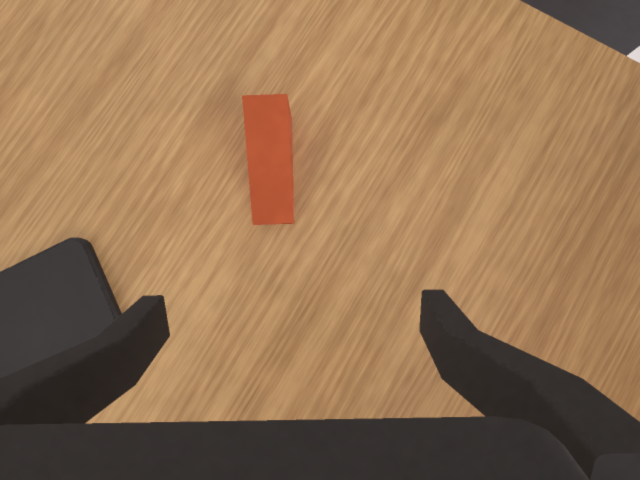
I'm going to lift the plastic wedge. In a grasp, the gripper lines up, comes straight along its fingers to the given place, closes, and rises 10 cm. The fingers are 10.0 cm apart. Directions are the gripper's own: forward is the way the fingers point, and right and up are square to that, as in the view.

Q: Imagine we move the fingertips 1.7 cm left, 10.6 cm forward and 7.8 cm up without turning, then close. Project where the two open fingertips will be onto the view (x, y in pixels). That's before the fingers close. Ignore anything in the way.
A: [188, 114] and [355, 109]

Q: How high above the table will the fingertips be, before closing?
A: 2.2 cm

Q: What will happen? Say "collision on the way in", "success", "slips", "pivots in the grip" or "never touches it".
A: success

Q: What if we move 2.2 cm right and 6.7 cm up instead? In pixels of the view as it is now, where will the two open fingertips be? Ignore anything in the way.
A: [204, 141] and [497, 134]
